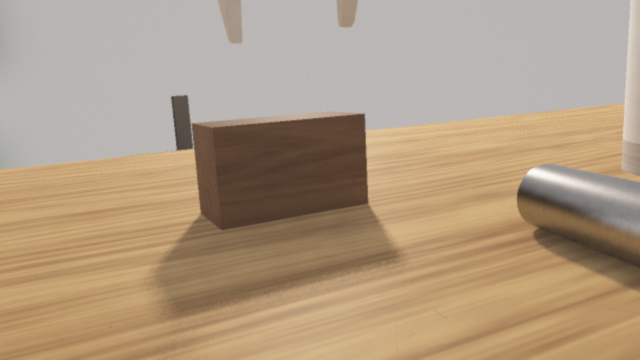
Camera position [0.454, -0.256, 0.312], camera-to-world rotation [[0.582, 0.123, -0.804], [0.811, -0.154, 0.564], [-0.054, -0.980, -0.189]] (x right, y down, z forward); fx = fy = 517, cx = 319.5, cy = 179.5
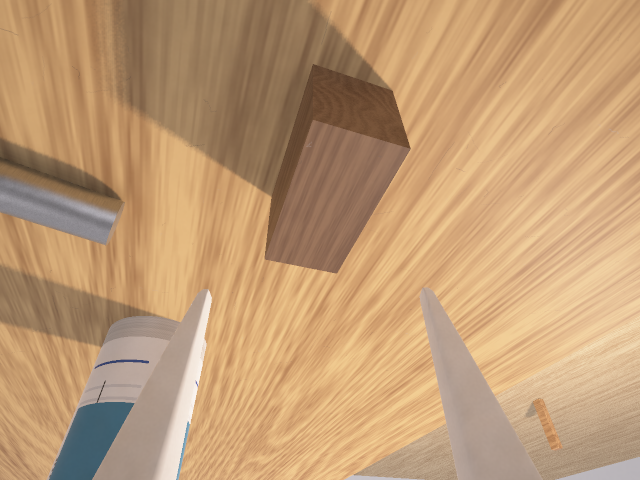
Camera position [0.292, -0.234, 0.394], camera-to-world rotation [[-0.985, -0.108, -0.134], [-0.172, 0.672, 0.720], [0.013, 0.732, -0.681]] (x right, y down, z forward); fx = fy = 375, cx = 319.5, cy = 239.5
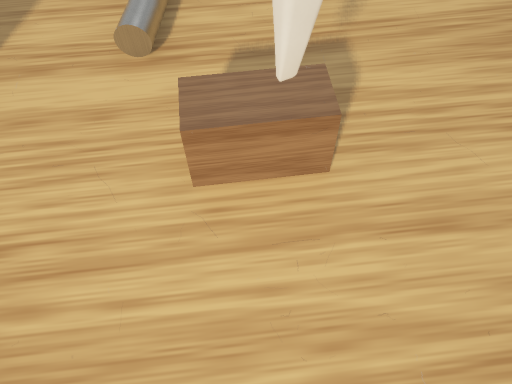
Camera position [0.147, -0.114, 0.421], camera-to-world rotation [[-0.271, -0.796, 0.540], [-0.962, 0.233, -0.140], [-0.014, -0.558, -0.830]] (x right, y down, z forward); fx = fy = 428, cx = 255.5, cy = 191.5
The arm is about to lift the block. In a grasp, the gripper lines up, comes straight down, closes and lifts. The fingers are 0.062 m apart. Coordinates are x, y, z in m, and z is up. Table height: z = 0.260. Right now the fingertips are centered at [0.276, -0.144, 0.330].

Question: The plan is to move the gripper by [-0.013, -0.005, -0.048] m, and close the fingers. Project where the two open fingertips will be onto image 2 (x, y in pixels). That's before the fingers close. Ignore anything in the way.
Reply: [268, 183] and [432, 182]

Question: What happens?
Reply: It's held firmly, and lifts cleanly.
